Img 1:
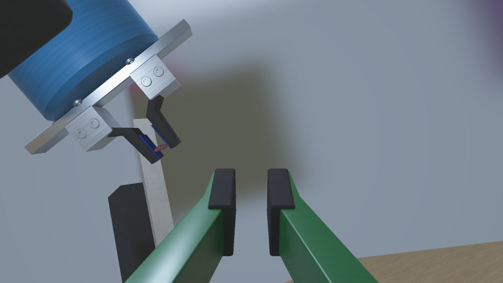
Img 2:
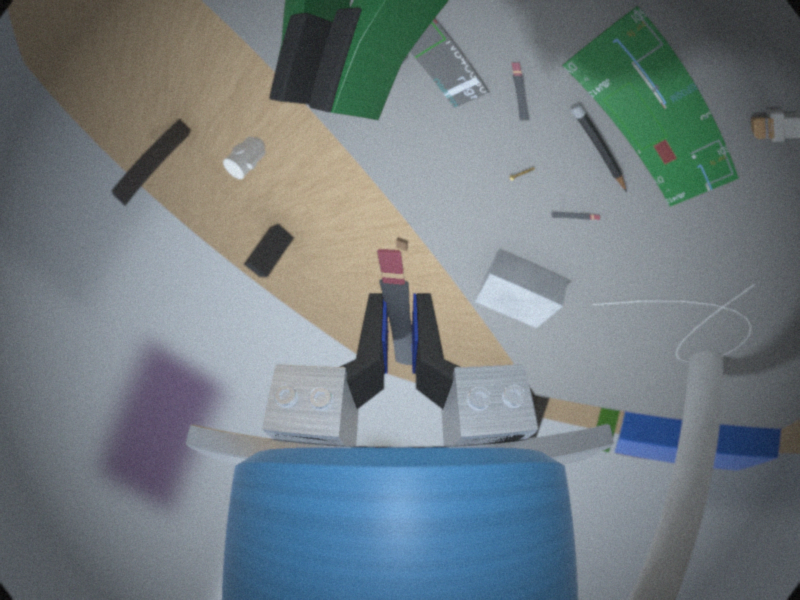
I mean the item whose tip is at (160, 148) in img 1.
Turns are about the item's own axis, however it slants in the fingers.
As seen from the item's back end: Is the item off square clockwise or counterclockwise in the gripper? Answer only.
Counterclockwise
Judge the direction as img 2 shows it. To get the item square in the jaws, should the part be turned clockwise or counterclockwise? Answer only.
Counterclockwise
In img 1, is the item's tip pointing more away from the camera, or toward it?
Toward
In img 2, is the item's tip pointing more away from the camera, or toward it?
Toward
